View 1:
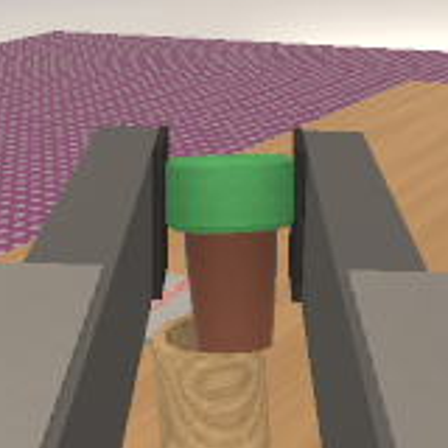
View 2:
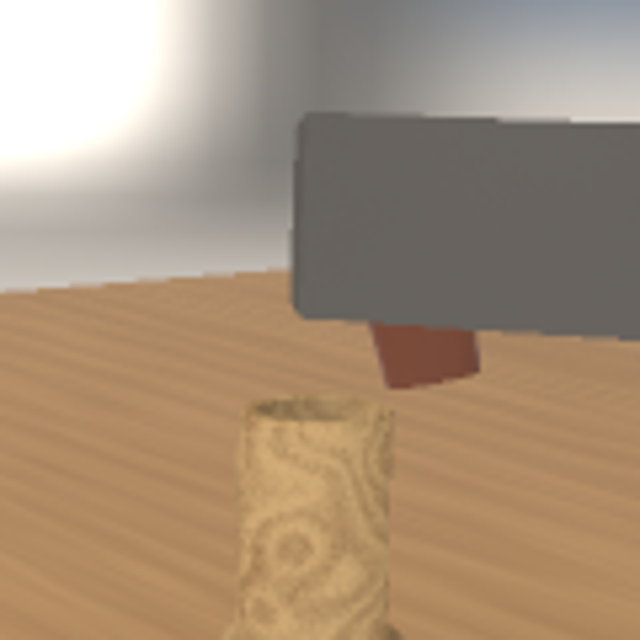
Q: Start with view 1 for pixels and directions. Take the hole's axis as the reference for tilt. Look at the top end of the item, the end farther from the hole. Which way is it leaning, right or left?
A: Right
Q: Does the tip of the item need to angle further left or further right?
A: Further right
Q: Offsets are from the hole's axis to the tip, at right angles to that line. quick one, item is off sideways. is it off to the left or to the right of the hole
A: to the right
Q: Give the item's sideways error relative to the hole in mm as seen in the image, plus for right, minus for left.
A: +4 mm
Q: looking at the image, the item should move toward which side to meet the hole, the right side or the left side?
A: the left side
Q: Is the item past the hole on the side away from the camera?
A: No
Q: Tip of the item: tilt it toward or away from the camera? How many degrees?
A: Away, 13°
